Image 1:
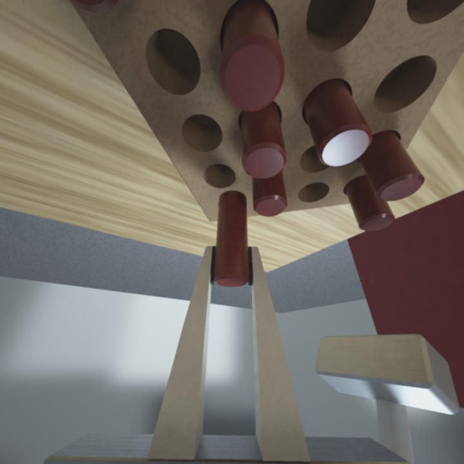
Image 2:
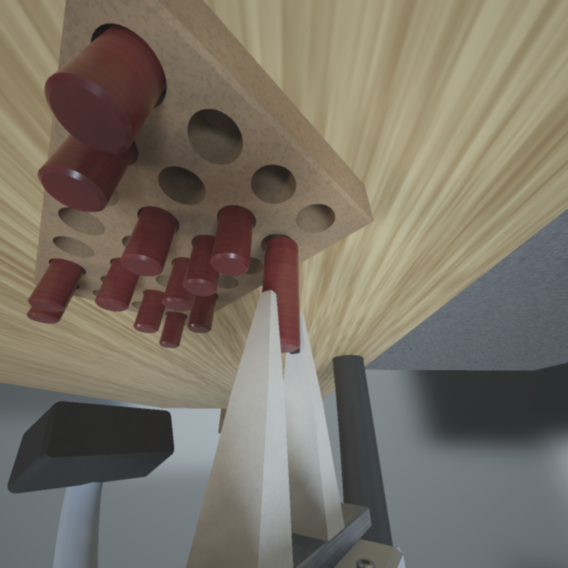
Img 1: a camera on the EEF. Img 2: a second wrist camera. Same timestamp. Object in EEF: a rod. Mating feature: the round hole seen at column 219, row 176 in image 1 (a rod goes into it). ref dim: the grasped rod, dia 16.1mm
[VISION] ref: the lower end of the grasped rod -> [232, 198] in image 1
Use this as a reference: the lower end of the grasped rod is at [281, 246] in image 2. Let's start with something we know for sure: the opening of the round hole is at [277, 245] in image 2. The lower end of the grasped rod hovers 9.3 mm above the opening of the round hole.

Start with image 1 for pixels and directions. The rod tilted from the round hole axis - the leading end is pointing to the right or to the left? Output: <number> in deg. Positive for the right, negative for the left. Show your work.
Leading end at [232, 198]
30 mm back along its center line: [232, 244]
If it were straight, that would be at [231, 244]
The difference has a component of 0.2 px to the right
At about 1.99 px/mm, that's 0.2 / 1.99 = 0.1 mm
Its back end leans asin(0.1 / 30) = 0° that way
Final answer: 0
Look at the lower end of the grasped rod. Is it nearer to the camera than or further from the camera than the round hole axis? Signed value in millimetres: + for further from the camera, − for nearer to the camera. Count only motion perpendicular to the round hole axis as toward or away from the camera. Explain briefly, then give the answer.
Image 1: leading end at [232, 198], round hole at [219, 176]
Image 2: leading end at [281, 246], round hole at [277, 245]
Let g be the gap along the axis, d the offset away from image 1's camera, and s the offset to the right in image 1
s ≈ 8.1 mm
In image 1 it looks 11.3 mm out along the axis: 0.69 g + 0.72 d - 0.04 s = 11.3
In image 2 it looks 0.4 mm out along the axis: 0.77 g - 0.33 d - 0.55 s = 0.4
Solving: g = 9.4 mm, d = 7.2 mm
Final answer: 7.2
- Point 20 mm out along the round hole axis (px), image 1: [217, 204]
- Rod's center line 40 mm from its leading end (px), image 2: [279, 324]
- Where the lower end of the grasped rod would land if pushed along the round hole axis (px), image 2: [282, 231]
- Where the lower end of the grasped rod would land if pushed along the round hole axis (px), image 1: [232, 186]
